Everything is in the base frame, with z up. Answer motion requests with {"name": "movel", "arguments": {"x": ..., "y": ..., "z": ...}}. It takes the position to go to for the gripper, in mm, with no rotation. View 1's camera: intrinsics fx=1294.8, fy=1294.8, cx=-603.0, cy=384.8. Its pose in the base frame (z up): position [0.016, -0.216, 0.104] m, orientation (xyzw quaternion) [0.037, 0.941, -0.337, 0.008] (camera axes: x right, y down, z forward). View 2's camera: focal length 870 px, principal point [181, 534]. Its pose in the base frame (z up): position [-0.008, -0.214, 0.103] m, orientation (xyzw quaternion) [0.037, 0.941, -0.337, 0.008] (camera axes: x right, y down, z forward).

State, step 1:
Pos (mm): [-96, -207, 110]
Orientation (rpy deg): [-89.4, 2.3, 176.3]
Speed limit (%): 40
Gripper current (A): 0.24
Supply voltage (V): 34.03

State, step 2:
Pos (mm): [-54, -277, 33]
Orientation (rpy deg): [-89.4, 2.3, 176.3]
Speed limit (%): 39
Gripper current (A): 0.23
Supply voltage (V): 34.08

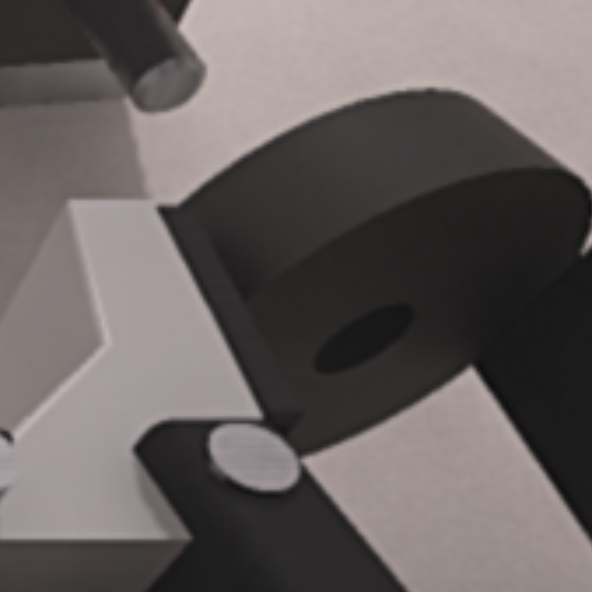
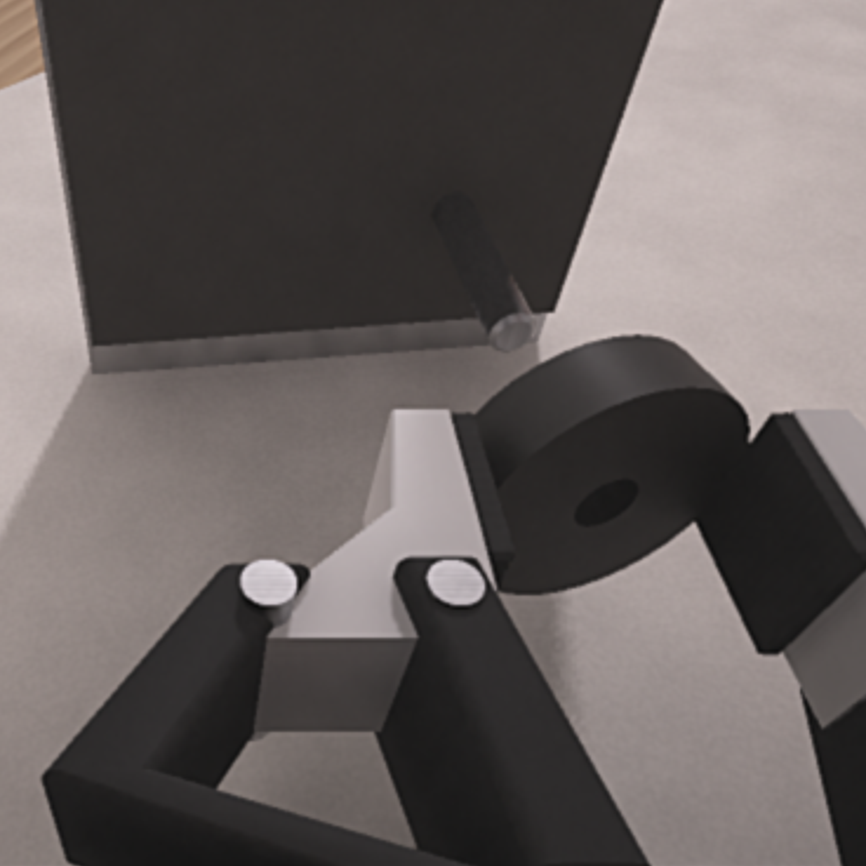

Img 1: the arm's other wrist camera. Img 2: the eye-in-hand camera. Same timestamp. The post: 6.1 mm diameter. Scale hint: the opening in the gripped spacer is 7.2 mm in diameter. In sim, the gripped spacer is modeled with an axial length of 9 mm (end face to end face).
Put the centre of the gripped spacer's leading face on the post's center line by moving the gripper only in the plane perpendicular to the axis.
{"name": "movel", "arguments": {"x": -54, "y": -277, "z": 33}}
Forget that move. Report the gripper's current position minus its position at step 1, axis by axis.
[42, -70, -77]
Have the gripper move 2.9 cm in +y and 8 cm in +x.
{"name": "movel", "arguments": {"x": 26, "y": -248, "z": 33}}
